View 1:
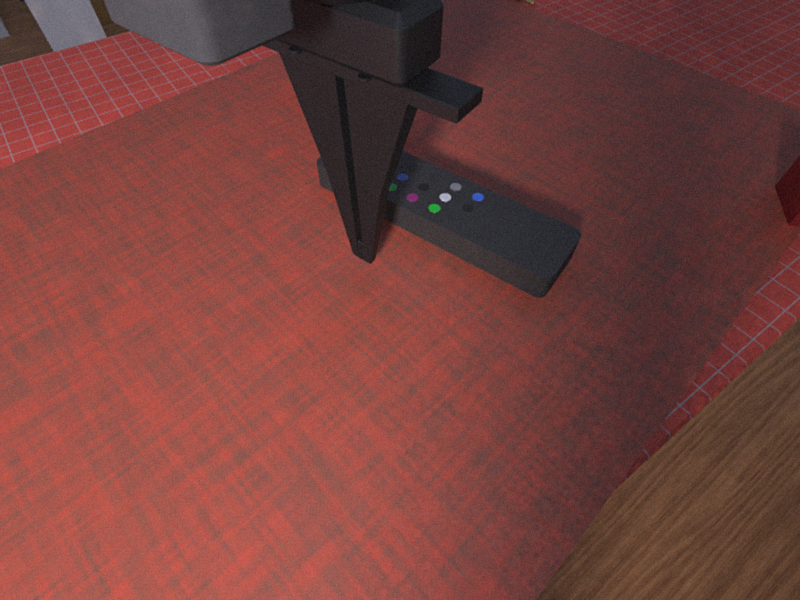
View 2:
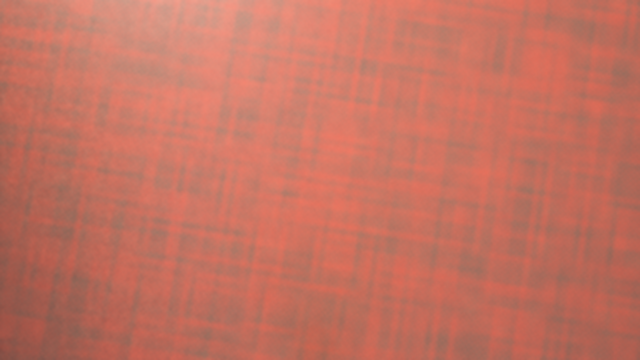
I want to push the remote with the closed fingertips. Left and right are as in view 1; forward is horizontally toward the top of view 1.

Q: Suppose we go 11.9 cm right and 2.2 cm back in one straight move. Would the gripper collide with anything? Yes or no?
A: Yes
